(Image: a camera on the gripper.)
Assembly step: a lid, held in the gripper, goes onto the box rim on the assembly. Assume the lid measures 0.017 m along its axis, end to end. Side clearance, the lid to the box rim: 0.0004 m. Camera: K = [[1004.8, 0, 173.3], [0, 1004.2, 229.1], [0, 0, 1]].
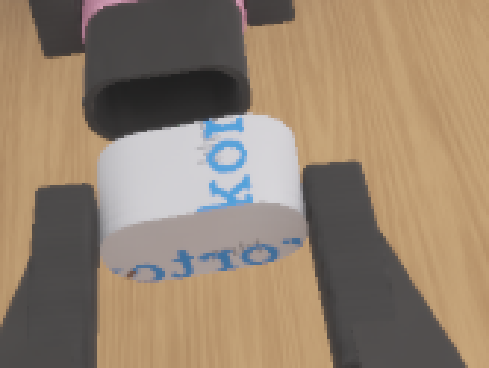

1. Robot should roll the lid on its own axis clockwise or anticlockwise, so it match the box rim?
clockwise

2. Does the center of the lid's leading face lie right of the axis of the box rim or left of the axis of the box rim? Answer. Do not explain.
Right

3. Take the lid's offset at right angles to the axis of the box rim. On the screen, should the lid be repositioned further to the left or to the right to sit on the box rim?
It should be repositioned further to the left.

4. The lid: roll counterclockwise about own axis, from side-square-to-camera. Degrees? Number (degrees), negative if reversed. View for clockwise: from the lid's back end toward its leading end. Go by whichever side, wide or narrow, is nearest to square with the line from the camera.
8.3

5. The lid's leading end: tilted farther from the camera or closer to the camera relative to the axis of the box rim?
Closer

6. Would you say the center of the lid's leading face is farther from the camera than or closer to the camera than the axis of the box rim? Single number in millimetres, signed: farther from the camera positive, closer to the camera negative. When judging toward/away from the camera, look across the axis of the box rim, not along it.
0.6

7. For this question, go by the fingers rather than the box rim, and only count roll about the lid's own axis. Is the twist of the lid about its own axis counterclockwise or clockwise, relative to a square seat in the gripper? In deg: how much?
8.6° counterclockwise
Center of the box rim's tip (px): (167, 104)
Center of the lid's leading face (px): (195, 156)
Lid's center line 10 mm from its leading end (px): (200, 208)
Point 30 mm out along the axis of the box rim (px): (172, 235)
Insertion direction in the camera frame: [-0.03, -0.73, 0.68]
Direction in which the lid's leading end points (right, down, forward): [-0.06, -0.84, 0.54]
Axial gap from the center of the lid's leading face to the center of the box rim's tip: 12.4 mm
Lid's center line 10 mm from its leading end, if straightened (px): (198, 201)
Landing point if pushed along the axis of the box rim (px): (192, 106)
